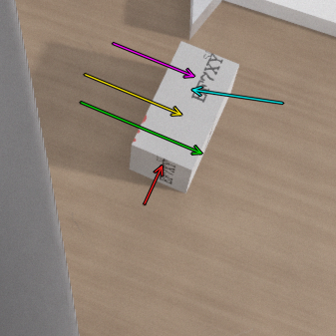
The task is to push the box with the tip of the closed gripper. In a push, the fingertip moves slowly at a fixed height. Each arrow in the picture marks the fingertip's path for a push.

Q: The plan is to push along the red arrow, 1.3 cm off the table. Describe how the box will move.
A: It slides along with almost no turn.
